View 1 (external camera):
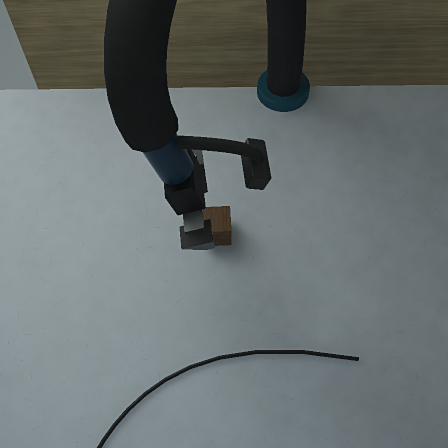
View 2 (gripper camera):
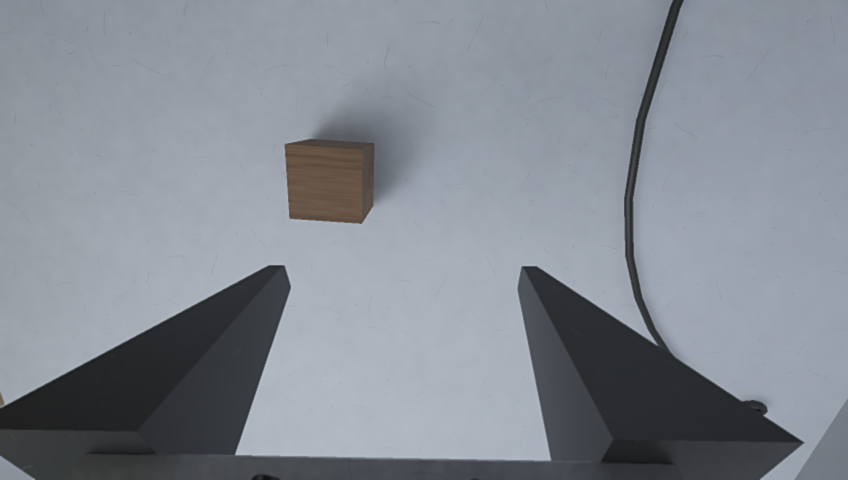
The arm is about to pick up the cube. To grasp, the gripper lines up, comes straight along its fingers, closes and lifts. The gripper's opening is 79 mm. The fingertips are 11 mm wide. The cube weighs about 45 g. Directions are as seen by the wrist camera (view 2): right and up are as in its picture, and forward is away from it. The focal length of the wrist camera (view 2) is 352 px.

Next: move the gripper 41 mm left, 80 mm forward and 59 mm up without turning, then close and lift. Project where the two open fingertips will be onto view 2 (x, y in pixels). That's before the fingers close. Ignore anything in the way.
(270, 157) and (409, 157)

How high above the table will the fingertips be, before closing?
34 mm

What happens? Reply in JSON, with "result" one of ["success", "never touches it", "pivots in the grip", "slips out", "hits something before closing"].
{"result": "success"}

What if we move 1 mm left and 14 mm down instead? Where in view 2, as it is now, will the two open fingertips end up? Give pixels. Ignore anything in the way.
(284, 317) and (515, 319)

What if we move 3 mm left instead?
(279, 275) and (511, 277)

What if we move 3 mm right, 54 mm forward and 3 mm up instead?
(336, 258) and (496, 259)

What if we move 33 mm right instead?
(384, 275) and (617, 277)

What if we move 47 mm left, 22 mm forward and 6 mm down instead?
(191, 284) and (386, 286)

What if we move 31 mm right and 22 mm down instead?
(377, 338) and (610, 341)

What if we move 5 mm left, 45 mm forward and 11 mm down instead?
(314, 289) and (483, 290)

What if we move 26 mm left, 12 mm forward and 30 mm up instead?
(231, 193) and (440, 193)
